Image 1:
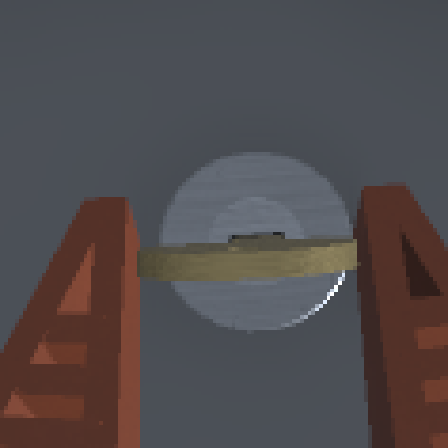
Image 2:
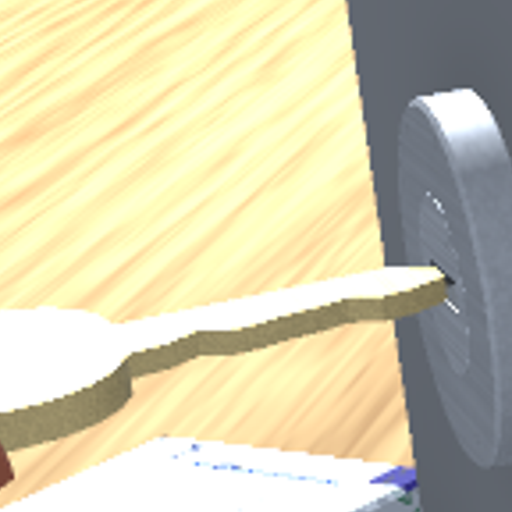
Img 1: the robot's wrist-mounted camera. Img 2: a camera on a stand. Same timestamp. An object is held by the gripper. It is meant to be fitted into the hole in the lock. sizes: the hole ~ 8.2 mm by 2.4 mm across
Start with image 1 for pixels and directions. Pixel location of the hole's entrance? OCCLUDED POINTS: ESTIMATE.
x=256, y=242
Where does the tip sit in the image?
x=255, y=242
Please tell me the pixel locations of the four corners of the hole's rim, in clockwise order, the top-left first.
x=227, y=236, x=283, y=231, x=285, y=247, x=228, y=252
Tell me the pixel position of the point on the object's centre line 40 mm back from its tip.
x=246, y=260
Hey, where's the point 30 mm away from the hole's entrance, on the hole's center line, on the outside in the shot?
x=259, y=255
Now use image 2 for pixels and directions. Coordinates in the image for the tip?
x=441, y=284
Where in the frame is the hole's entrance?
x=444, y=285
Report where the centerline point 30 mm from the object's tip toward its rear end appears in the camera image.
x=46, y=369
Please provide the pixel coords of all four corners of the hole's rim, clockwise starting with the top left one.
x=429, y=257, x=455, y=281, x=459, y=313, x=434, y=288
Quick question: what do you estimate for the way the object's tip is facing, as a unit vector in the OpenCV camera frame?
[0.96, -0.21, 0.20]
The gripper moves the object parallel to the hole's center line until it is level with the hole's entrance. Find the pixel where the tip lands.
x=444, y=283
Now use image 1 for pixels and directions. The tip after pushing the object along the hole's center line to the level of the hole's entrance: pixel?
x=255, y=242
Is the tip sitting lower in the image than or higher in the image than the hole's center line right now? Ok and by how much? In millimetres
0 mm
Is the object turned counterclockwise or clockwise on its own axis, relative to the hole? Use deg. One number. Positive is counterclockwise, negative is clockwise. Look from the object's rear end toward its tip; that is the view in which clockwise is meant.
-3
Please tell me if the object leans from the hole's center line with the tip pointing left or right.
right
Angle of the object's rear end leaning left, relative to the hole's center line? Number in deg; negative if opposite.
2
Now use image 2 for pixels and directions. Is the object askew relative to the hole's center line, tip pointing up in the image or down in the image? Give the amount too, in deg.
up, 1°
